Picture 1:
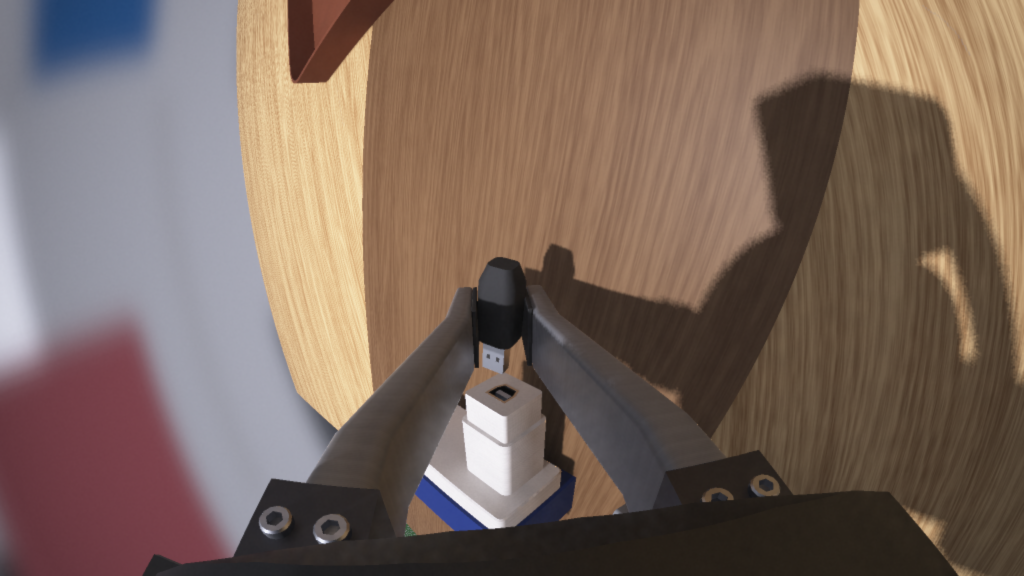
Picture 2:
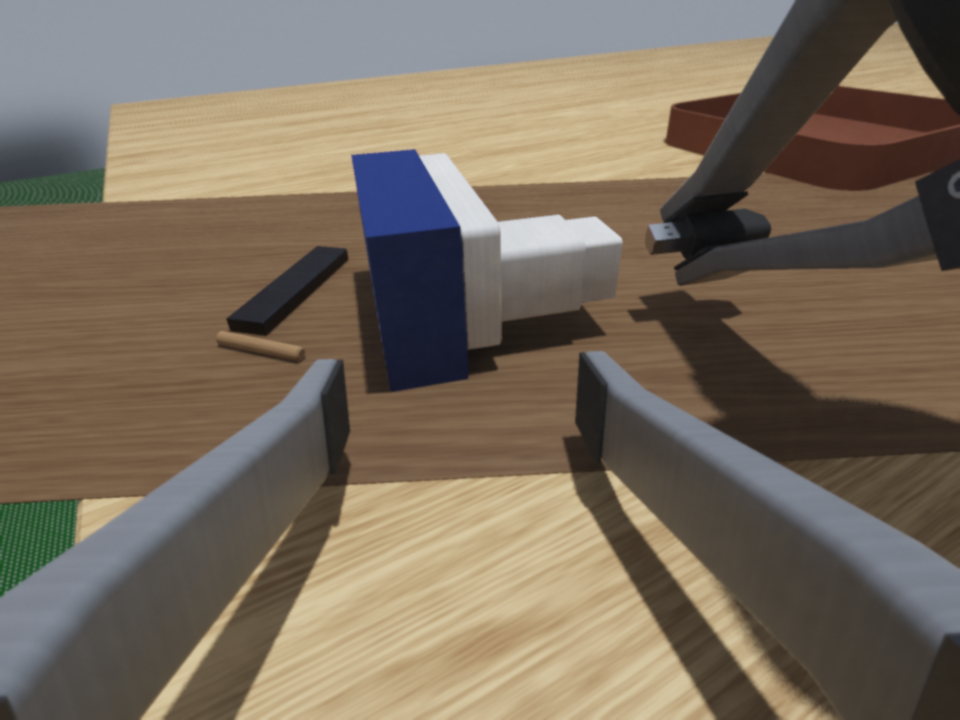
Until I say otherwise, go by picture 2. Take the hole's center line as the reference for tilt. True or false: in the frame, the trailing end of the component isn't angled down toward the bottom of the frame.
False
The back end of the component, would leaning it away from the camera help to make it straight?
Yes
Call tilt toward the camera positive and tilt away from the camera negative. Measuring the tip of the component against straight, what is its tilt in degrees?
-8°
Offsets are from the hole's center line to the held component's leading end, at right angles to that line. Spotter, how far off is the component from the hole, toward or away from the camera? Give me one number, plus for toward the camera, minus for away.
+3.4 mm
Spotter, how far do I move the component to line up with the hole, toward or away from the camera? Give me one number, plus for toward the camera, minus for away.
-3.4 mm
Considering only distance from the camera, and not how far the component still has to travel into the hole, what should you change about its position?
Move it farther from the camera
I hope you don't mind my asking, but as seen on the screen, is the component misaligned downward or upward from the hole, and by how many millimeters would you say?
Upward, 3.2 mm
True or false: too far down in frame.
False
